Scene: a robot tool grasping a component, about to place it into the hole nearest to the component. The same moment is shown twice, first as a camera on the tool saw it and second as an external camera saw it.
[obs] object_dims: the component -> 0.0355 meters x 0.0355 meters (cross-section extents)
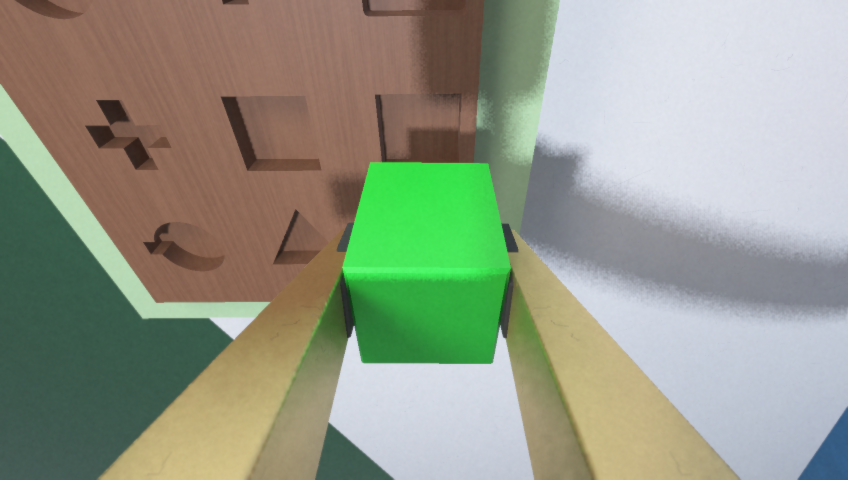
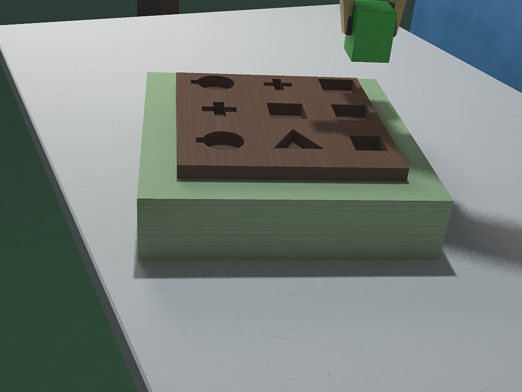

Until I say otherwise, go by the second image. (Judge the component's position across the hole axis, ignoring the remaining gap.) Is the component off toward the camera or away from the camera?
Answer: away from the camera
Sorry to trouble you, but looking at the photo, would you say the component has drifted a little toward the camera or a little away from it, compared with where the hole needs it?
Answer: away
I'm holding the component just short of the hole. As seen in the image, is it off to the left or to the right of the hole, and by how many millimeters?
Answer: To the right, 4.5 mm
